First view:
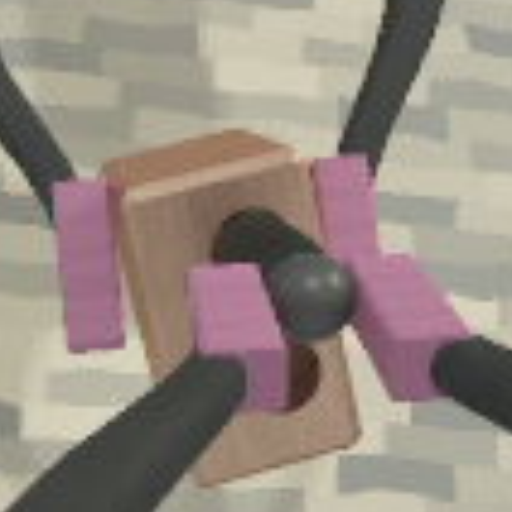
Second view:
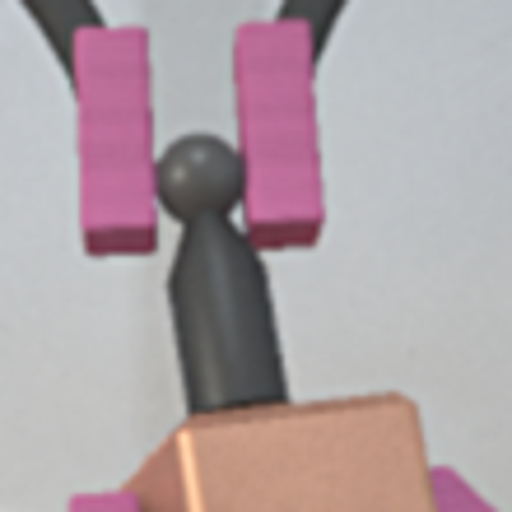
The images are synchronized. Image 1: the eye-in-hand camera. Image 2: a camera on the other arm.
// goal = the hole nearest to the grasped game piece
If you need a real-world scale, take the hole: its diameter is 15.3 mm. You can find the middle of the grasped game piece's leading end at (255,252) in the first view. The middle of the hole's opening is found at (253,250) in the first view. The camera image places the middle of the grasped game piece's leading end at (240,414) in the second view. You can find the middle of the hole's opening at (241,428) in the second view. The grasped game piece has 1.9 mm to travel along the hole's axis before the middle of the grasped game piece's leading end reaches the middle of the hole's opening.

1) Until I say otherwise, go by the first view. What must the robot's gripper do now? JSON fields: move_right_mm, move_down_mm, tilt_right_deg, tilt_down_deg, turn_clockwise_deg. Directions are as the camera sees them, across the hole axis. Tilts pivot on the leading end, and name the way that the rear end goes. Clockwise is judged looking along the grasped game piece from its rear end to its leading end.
{"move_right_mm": 0.1, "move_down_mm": 0.0, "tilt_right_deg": 0, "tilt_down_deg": 0, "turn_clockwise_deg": 0}
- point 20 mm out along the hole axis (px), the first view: (281,273)
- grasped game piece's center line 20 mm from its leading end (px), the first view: (284,276)
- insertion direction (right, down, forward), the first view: [-0.17, -0.26, 0.95]
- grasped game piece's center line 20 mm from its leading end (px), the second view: (216,278)
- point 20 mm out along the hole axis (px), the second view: (218,291)
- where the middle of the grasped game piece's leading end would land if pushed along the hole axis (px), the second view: (242,428)
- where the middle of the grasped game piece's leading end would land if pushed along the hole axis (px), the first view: (252,250)
